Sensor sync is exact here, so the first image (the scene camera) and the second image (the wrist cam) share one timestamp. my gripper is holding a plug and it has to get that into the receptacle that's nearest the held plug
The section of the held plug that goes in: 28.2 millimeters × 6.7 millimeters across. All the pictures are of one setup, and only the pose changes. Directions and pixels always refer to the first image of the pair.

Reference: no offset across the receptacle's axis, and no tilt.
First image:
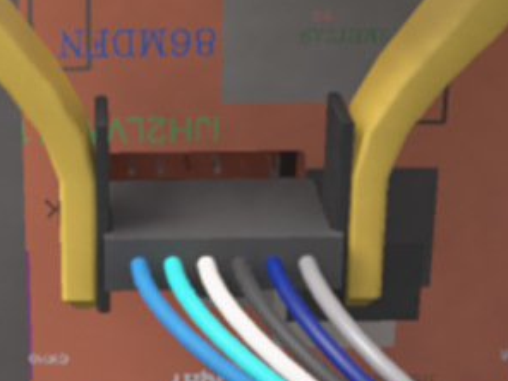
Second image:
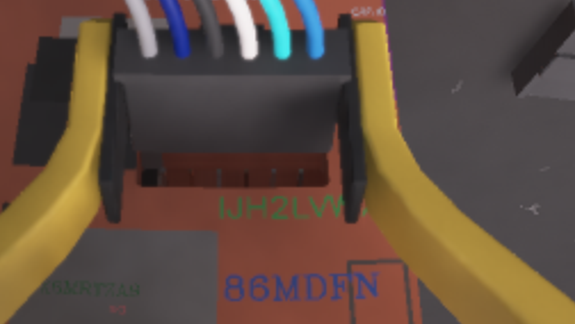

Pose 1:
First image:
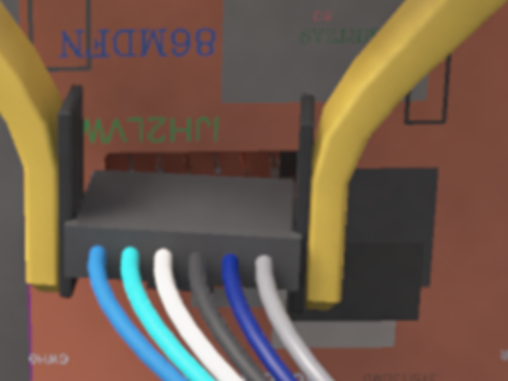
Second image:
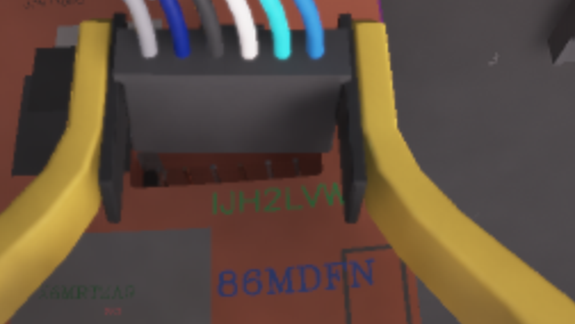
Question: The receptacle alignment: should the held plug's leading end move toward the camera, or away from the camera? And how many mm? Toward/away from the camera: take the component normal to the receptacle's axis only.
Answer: away, 0.6 mm
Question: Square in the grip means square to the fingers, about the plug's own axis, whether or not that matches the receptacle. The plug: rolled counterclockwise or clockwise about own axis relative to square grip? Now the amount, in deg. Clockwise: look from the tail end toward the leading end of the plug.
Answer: 0°
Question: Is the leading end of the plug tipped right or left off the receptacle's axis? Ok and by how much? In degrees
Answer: right, 8°

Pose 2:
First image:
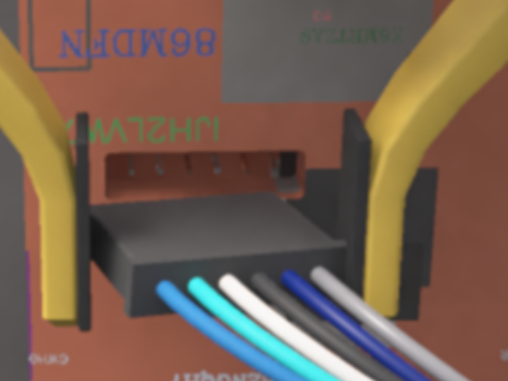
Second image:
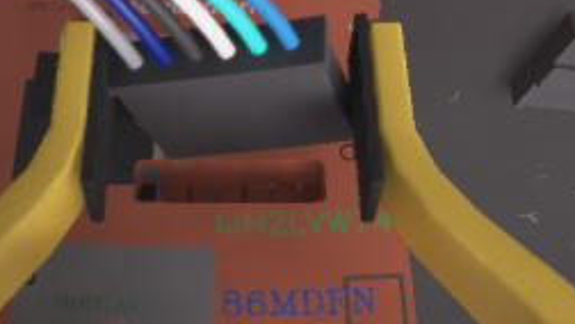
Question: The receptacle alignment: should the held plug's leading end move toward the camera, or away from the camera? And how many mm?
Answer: toward, 0.6 mm
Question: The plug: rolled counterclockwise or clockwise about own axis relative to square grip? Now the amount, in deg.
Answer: clockwise, 4°
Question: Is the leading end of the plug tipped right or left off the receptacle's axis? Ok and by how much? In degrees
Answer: left, 19°

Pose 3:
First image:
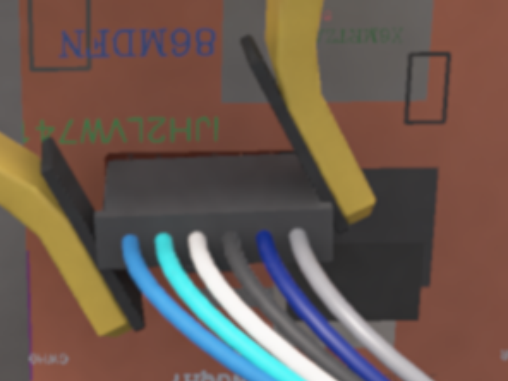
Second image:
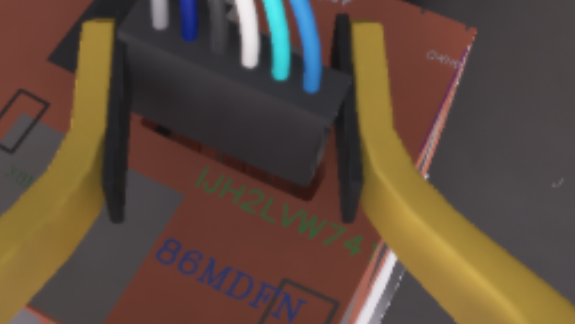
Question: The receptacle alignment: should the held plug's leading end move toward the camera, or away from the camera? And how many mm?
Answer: away, 2.4 mm
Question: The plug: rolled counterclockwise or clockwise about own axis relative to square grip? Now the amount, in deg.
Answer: clockwise, 25°
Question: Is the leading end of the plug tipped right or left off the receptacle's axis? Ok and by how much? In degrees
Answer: right, 3°

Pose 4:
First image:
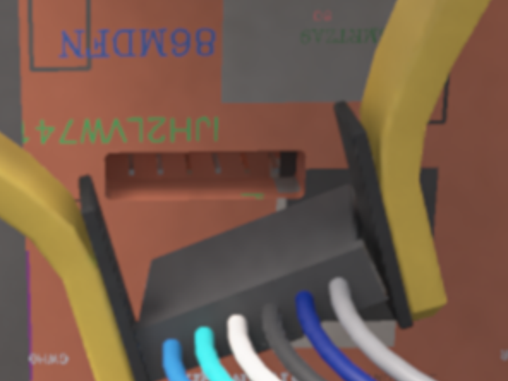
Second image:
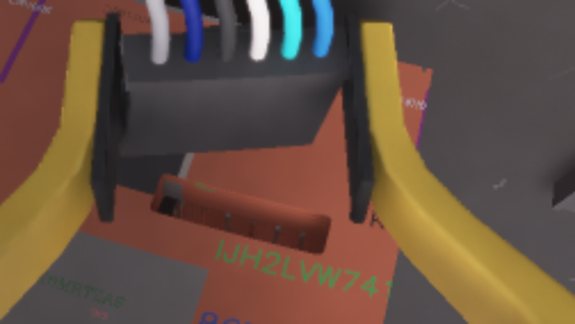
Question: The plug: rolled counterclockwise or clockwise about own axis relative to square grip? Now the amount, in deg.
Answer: counterclockwise, 10°
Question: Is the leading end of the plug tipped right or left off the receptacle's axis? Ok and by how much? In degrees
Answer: right, 8°

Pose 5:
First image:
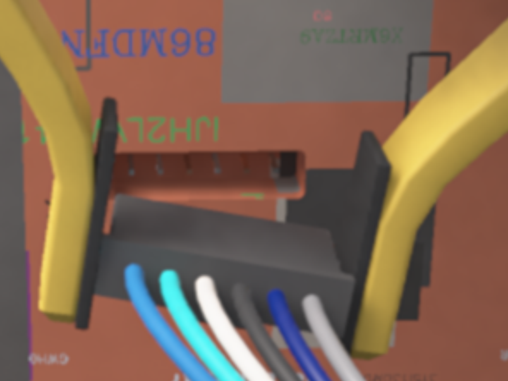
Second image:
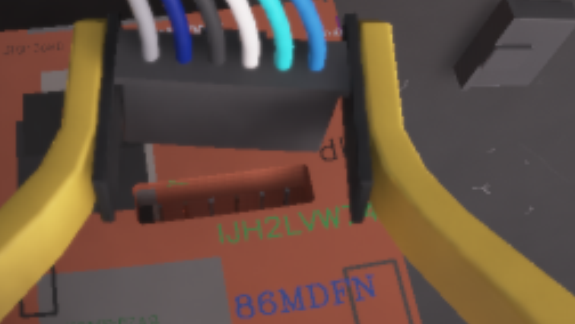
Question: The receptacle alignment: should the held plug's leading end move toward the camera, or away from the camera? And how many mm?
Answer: away, 0.3 mm
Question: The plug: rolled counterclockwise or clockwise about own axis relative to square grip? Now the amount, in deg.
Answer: clockwise, 1°
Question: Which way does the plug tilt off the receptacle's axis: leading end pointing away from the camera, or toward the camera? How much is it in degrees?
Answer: away, 7°
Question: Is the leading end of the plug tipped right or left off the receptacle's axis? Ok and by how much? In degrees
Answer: right, 2°
